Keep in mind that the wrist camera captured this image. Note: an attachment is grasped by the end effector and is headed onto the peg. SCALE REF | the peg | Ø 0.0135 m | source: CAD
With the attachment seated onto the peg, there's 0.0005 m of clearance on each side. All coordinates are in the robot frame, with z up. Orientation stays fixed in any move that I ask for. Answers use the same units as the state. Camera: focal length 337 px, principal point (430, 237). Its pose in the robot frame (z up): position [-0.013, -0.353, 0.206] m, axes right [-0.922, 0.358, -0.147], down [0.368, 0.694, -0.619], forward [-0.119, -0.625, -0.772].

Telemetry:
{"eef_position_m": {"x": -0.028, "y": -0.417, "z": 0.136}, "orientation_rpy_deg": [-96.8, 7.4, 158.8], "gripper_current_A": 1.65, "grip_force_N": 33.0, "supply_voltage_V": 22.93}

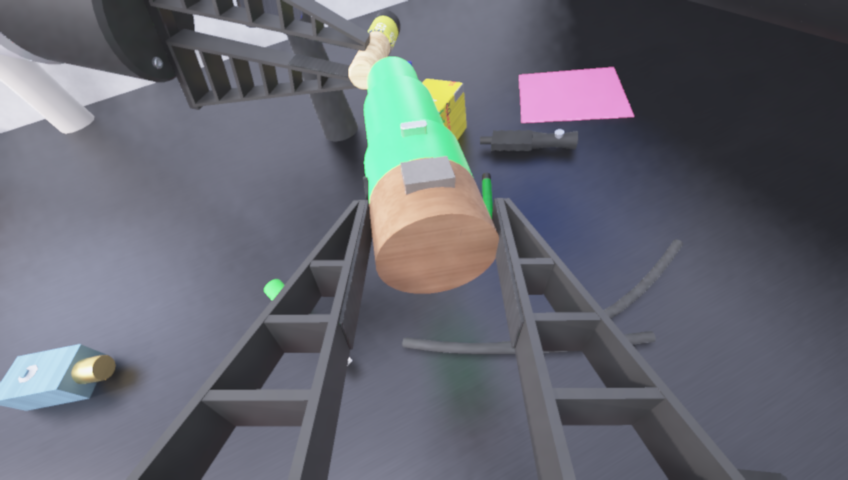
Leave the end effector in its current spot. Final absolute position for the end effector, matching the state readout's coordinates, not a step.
{"x": -0.028, "y": -0.417, "z": 0.136}
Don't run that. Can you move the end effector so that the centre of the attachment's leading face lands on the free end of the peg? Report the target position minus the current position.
{"x": 0.011, "y": -0.012, "z": 0.002}
